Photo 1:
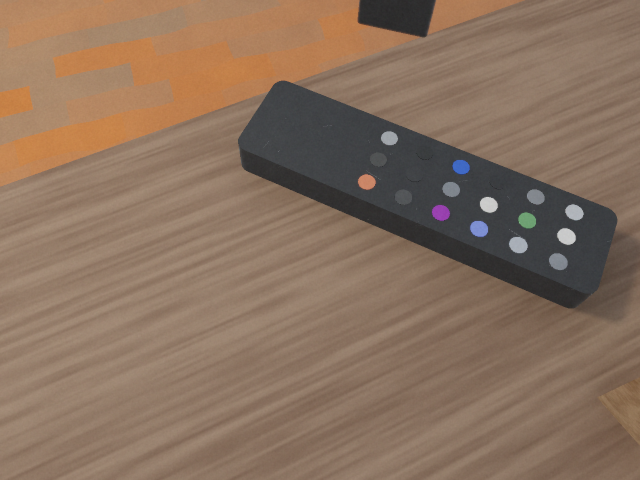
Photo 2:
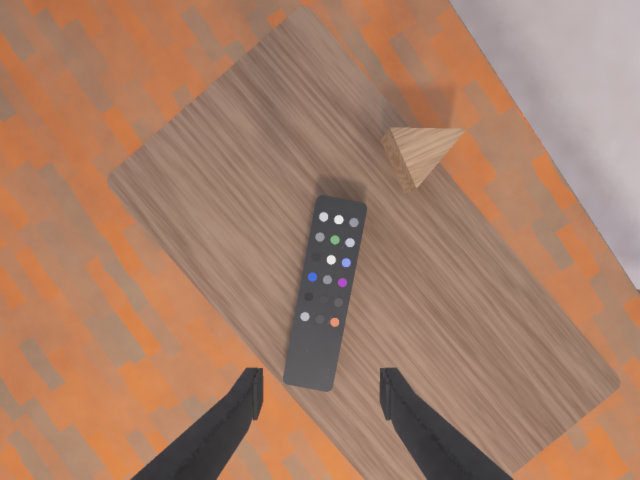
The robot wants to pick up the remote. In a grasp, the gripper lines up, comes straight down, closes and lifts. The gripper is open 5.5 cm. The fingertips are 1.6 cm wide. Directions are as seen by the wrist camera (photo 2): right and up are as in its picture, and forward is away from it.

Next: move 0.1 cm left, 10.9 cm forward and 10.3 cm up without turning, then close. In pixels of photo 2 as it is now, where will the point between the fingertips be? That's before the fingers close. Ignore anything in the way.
(319, 197)

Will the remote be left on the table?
Yes
